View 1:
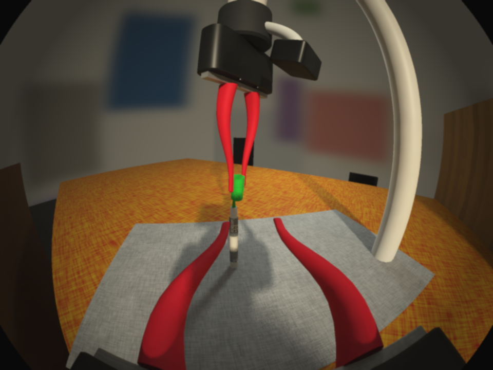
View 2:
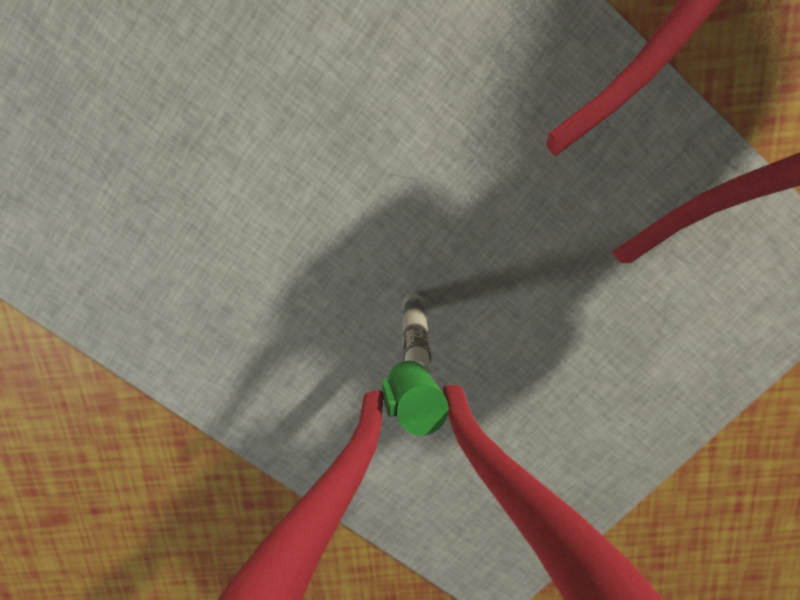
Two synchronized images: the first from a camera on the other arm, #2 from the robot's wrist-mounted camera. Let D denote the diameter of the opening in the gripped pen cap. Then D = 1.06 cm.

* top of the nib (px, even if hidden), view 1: [233, 200]
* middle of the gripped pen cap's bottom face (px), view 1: [236, 198]
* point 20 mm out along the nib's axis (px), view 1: [234, 183]
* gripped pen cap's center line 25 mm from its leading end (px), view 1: [237, 179]
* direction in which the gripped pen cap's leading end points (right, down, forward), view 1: [-0.07, 0.89, 0.46]
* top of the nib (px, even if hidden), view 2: [418, 383]
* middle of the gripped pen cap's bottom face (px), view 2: [408, 381]
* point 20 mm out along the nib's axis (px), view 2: [420, 413]
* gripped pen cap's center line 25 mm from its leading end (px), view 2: [420, 406]
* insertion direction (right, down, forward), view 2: [0.01, -0.26, 0.97]
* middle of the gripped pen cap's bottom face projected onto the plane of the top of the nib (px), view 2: [408, 379]
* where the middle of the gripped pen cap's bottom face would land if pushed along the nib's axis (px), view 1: [236, 199]
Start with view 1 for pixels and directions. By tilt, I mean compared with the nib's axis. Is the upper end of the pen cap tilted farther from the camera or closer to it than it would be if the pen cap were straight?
closer
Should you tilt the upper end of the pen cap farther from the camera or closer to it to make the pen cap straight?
farther
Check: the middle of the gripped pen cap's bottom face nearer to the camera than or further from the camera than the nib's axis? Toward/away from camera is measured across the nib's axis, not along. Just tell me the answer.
further
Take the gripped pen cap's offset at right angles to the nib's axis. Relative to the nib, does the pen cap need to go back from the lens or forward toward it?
Forward toward the lens, 1.7 mm.
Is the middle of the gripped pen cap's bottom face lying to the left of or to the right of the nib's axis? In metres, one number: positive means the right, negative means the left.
0.0035
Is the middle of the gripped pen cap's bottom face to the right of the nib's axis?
yes
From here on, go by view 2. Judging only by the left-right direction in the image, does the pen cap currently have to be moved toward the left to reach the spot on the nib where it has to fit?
No
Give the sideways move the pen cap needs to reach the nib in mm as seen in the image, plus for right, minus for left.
+3.6 mm
